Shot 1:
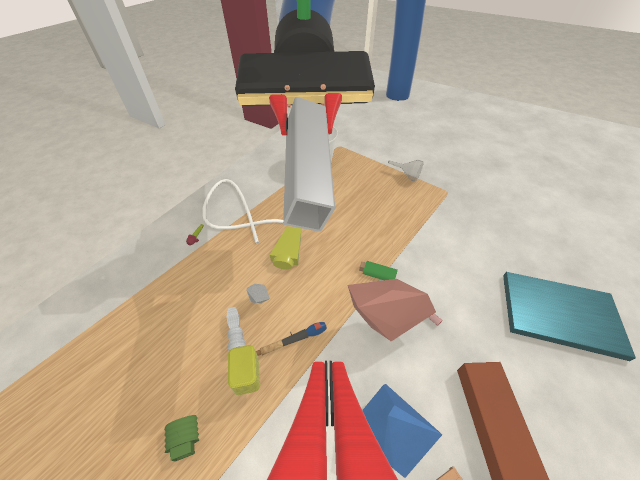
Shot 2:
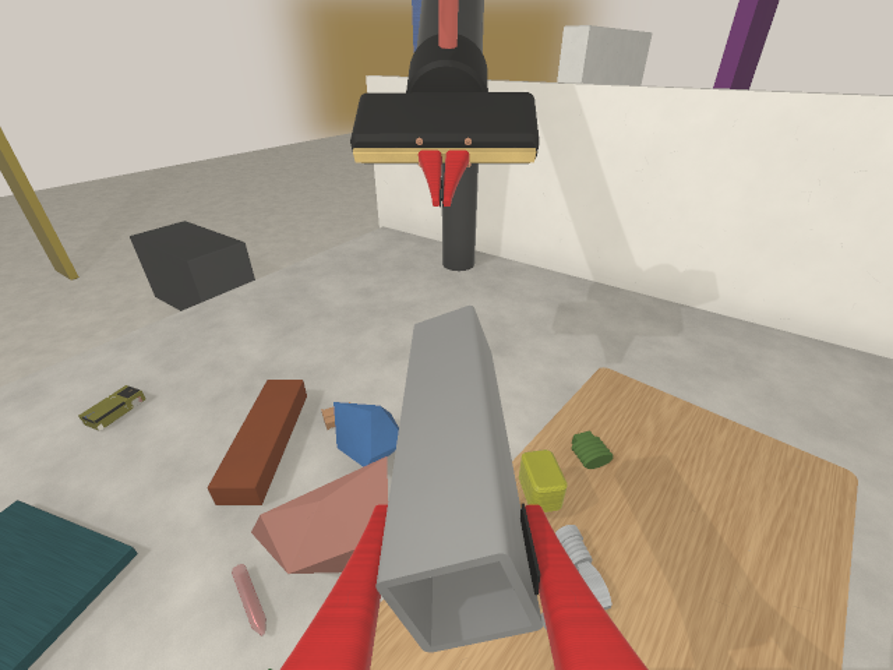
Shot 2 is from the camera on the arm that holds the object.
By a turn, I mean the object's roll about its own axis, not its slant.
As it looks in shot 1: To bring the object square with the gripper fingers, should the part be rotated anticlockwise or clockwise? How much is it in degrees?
21° anticlockwise
